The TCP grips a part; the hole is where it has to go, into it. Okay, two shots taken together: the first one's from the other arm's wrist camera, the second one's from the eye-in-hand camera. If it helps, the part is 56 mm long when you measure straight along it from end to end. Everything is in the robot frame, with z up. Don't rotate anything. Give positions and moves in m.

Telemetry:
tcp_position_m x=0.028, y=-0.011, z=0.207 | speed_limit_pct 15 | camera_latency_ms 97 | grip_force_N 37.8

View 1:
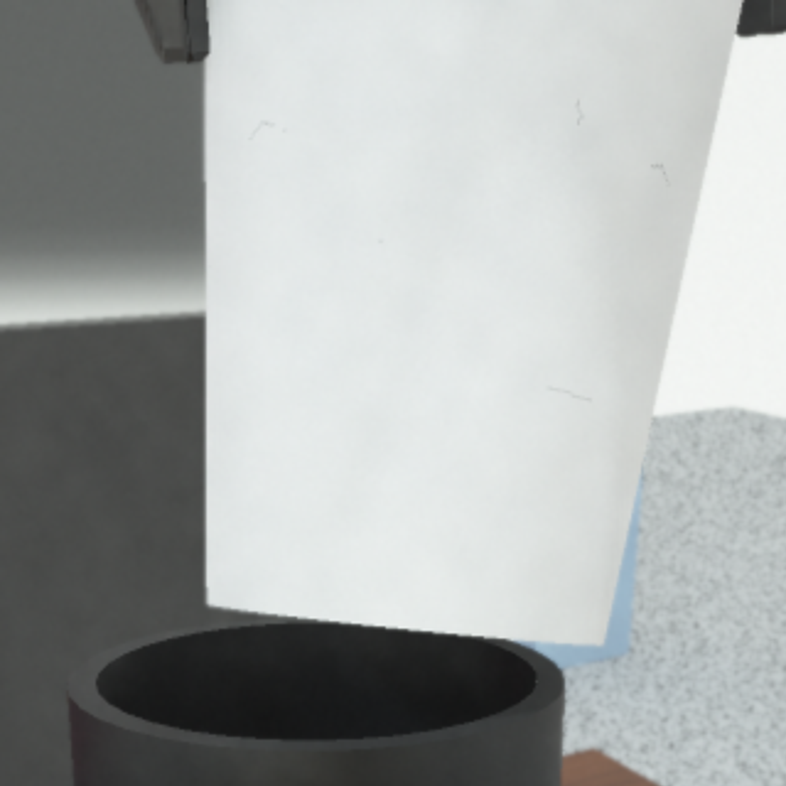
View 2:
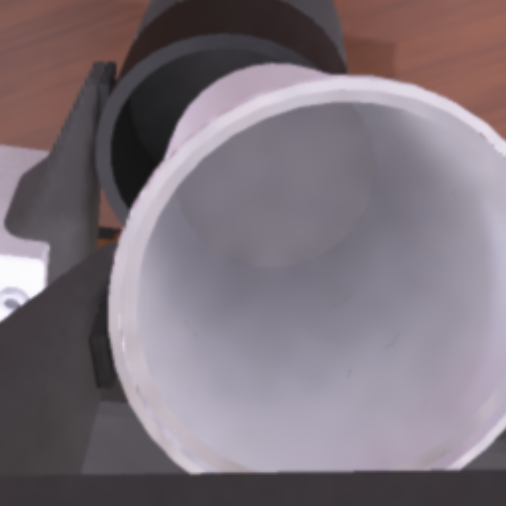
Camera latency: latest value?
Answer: 97 ms
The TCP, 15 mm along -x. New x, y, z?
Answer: x=0.013, y=-0.011, z=0.207
